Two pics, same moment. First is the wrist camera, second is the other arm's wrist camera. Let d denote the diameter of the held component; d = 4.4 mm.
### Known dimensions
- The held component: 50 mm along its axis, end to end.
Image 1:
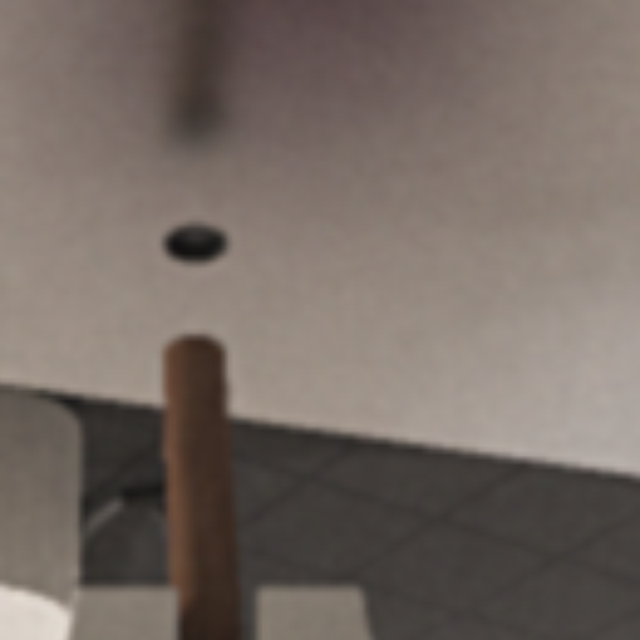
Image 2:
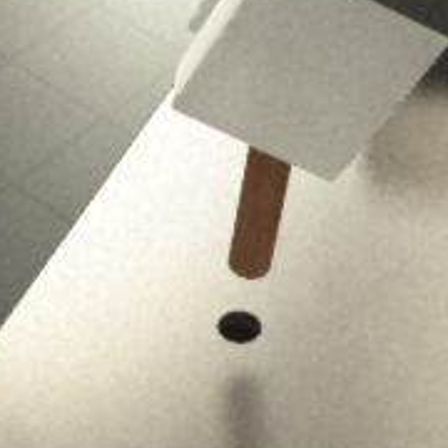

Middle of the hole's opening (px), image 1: (195, 244)
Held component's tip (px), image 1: (193, 354)
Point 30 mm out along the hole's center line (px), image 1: (195, 623)
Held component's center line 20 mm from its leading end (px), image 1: (206, 604)
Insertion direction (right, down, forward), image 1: [0.02, -0.89, 0.46]
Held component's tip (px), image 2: (249, 263)
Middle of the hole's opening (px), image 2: (239, 326)
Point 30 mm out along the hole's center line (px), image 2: (256, 111)
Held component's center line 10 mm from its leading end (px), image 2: (262, 195)
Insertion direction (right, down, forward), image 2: [-0.06, 0.66, 0.75]
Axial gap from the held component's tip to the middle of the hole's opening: 1.0 cm
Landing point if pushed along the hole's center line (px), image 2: (244, 326)
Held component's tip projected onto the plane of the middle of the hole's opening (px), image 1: (193, 240)

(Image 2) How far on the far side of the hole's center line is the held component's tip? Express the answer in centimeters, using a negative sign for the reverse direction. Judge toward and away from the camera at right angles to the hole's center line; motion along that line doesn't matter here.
0.0

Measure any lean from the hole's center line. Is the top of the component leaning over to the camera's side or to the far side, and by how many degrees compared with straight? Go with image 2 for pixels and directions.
To the camera's side, 3 degrees.

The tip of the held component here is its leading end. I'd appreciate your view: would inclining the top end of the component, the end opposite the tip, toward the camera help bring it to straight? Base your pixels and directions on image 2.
No

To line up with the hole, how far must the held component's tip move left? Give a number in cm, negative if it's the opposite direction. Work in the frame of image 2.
0.0

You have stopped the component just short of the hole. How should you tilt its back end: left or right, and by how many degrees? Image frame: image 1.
Left, 2°

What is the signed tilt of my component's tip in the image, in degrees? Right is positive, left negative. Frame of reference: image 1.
-2°
